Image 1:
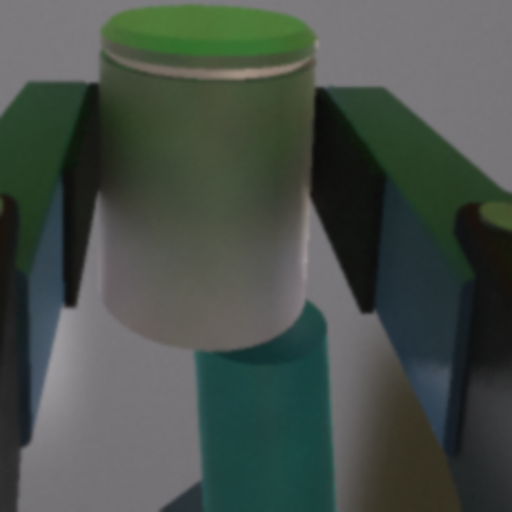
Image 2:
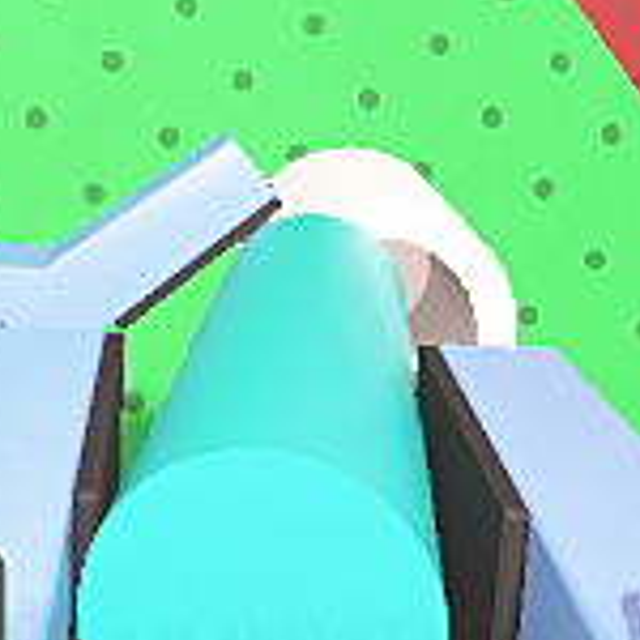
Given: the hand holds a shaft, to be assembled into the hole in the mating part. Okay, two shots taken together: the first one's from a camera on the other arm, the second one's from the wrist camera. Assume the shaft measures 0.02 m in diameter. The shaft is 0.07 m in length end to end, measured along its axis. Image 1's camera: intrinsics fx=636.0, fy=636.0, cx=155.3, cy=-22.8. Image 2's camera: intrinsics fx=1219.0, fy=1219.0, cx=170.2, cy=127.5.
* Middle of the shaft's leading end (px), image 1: (258, 321)
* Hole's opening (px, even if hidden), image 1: (200, 280)
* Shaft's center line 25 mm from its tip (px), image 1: (267, 482)
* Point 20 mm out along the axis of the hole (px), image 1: (197, 399)
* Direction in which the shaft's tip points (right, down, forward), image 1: [-0.06, -1.00, -0.04]
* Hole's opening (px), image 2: (377, 333)
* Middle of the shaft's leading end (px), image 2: (313, 301)
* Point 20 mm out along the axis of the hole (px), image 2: (401, 393)
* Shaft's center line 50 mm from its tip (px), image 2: (283, 479)
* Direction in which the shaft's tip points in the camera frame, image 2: [0.16, -0.11, 0.98]
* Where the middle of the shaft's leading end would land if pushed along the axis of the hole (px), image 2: (310, 290)
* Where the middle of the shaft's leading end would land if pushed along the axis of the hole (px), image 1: (259, 292)
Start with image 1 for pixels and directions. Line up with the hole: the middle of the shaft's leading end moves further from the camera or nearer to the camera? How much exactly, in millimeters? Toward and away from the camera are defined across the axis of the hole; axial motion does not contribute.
Further, 1.9 mm
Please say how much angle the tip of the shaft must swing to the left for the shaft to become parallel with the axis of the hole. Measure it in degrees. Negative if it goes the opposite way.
-5
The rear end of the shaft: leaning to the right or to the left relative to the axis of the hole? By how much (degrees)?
Right, 5°
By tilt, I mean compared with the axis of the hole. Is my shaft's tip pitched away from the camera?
Yes.
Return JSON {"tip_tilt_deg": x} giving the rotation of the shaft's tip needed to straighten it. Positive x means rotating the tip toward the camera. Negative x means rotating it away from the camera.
{"tip_tilt_deg": 3}
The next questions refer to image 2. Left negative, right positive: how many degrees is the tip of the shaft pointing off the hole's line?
5°
